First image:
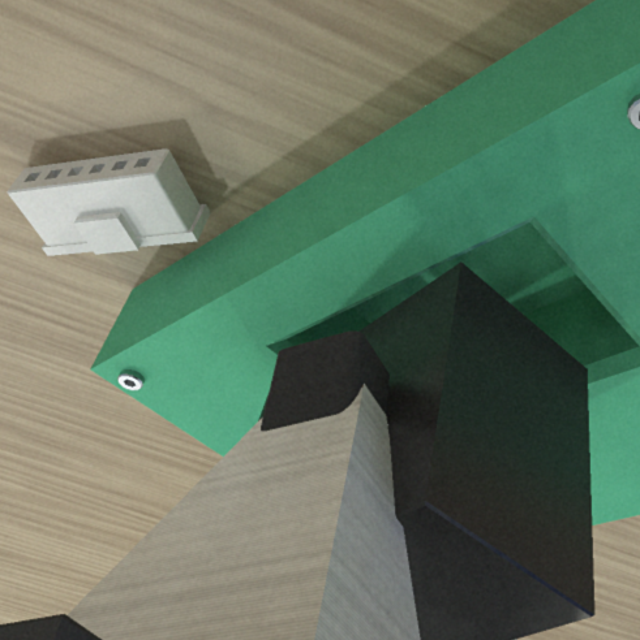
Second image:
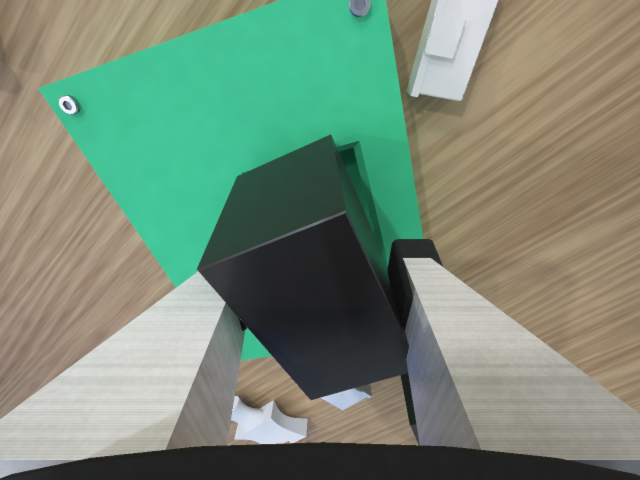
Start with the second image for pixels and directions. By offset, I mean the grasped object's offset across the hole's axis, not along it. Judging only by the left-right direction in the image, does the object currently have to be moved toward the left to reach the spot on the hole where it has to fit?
No

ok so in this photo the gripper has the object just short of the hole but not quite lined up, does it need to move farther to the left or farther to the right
farther to the right

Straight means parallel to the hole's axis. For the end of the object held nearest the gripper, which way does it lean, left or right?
right

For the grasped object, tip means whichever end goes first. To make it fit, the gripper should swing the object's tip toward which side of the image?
Right

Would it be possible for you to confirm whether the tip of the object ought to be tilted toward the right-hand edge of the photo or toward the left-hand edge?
It ought to be tilted toward the right-hand edge.

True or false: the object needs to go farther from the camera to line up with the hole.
True

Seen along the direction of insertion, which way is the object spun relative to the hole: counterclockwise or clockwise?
It's spun counterclockwise.

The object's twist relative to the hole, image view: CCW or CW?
CCW

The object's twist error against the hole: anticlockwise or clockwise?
The twist error is anticlockwise.

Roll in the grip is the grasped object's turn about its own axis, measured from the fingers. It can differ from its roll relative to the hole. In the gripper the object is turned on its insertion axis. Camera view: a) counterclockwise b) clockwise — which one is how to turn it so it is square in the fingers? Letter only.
b
